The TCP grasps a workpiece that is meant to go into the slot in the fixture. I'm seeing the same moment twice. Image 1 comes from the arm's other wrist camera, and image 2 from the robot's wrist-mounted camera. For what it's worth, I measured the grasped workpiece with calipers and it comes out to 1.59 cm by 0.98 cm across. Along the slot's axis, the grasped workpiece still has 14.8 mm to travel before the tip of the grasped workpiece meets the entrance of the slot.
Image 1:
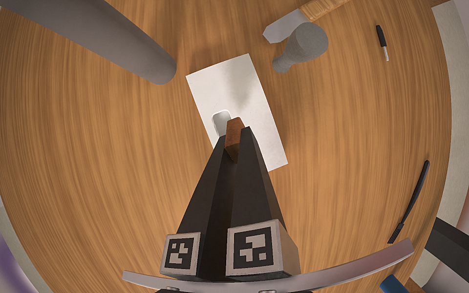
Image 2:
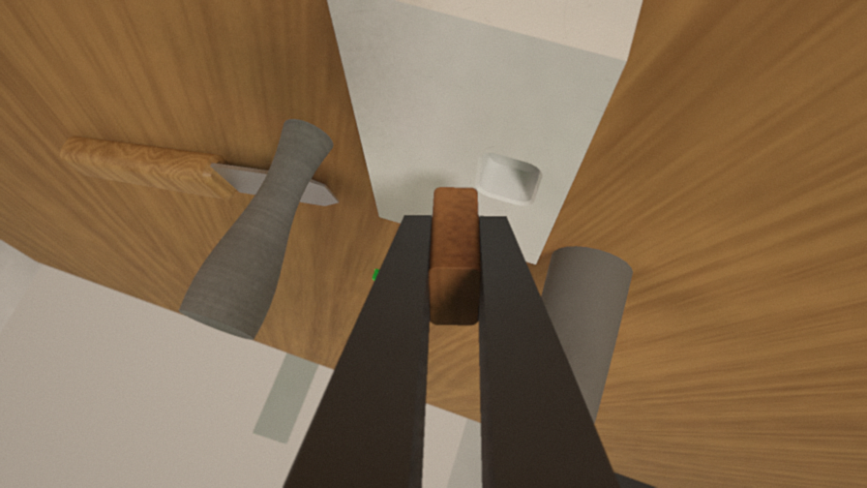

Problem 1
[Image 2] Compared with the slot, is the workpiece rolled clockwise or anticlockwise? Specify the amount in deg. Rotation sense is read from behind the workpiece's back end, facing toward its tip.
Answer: 5° anticlockwise
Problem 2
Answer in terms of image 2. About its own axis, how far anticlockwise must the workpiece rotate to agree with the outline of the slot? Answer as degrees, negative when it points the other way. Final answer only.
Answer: -5
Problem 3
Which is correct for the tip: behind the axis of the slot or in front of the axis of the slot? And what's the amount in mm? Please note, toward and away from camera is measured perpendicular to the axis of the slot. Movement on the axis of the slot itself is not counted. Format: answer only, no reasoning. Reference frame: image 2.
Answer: 3.9 mm in front
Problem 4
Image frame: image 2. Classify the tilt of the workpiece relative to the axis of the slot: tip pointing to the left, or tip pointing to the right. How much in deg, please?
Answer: 12° left
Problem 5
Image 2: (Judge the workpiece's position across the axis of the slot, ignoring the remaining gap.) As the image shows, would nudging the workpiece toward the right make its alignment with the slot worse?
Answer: No
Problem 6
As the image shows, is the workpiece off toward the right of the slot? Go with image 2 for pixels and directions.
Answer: No
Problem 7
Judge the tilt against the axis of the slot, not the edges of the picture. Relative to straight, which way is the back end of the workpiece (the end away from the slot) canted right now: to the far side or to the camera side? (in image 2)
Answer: Camera side
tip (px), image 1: [237, 127]
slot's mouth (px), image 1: [223, 124]
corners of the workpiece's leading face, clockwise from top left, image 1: [226, 121], [239, 116], [248, 133], [236, 137]
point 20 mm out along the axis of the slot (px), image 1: [223, 126]
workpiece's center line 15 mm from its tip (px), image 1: [237, 141]
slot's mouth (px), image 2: [507, 181]
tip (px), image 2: [455, 215]
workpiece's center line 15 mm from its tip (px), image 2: [454, 258]
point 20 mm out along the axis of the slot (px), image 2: [483, 253]
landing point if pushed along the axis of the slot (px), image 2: [474, 161]
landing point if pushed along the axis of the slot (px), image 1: [236, 125]
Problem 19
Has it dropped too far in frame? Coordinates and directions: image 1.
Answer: Yes
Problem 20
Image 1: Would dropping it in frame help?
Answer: No
